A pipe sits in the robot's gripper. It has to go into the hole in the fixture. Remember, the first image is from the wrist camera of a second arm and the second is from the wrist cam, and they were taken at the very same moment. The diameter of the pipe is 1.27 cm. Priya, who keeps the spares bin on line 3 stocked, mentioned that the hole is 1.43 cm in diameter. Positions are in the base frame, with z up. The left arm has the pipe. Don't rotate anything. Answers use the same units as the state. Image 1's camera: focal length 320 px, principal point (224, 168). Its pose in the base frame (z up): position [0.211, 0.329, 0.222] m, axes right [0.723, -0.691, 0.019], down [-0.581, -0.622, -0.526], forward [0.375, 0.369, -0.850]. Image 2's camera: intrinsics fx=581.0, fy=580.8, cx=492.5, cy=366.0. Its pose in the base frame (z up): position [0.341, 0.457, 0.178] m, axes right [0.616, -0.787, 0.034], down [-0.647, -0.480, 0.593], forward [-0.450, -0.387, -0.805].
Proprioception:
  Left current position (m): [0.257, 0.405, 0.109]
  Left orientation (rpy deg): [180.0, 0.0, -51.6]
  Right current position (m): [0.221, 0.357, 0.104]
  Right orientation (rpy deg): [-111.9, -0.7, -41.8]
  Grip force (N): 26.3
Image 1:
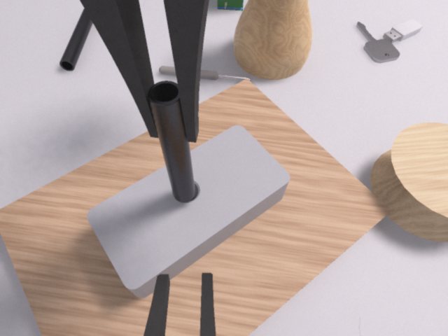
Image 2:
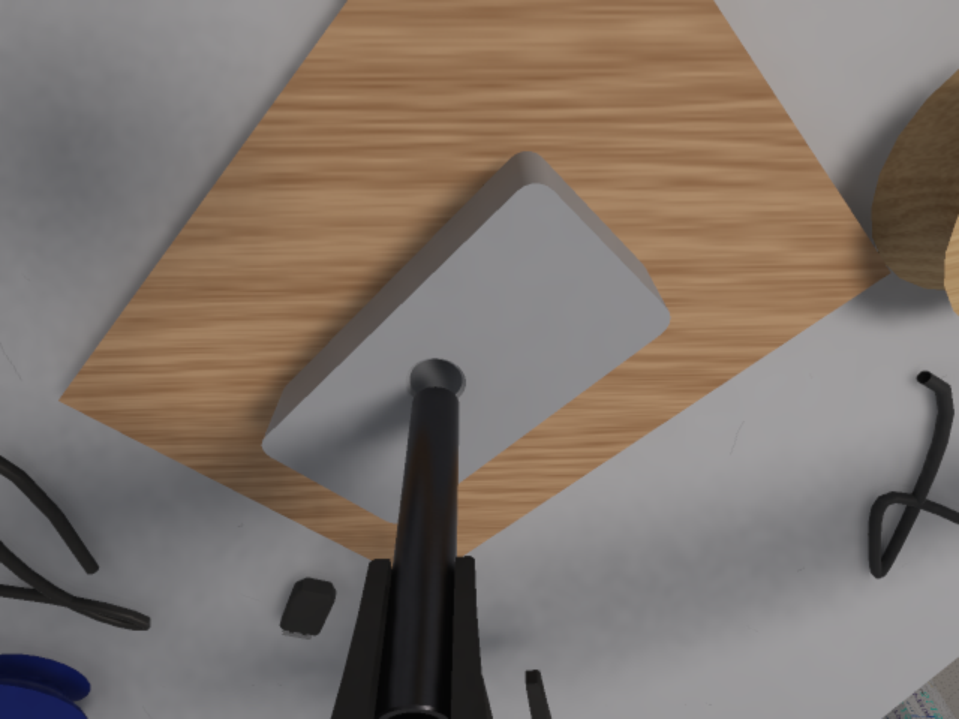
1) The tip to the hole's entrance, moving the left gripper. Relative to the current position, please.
[0.003, 0.002, -0.005]

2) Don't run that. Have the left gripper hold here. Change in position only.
[0.000, 0.000, 0.000]
